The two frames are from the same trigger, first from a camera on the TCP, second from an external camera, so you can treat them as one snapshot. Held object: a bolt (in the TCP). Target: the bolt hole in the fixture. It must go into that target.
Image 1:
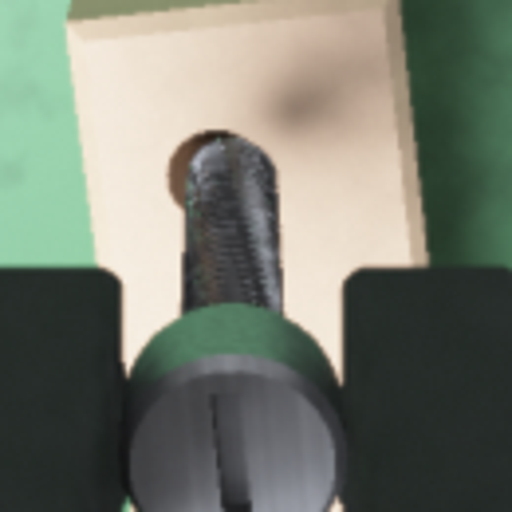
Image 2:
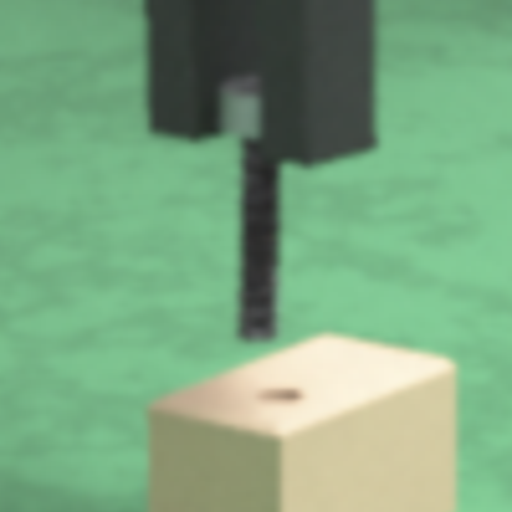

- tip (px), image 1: (232, 179)
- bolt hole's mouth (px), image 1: (215, 176)
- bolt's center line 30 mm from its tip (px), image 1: (232, 417)
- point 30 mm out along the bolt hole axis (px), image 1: (211, 374)
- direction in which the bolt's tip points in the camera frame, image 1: [0.00, -0.21, 0.98]
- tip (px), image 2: (257, 338)
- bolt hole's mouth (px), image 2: (280, 395)
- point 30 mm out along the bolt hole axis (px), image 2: (277, 181)
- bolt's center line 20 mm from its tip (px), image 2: (260, 193)
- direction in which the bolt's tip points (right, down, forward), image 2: [-0.04, 0.96, 0.26]
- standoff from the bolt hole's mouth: 8.6 mm
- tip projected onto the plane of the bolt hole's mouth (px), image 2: (258, 399)
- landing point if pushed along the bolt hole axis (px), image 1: (232, 133)

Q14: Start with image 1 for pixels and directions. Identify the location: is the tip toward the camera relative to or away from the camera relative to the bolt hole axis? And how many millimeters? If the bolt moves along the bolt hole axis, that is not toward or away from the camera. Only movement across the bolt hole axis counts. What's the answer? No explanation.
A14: toward, 3.1 mm

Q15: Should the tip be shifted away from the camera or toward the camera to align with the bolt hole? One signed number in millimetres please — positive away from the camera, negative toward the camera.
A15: 3.1

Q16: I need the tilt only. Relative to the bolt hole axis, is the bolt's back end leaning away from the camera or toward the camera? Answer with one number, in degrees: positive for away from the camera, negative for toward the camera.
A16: 3

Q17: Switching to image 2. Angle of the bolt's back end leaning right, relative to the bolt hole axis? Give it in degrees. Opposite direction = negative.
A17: 2

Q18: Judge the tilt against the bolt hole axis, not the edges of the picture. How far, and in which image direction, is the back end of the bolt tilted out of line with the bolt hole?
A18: 2° to the right
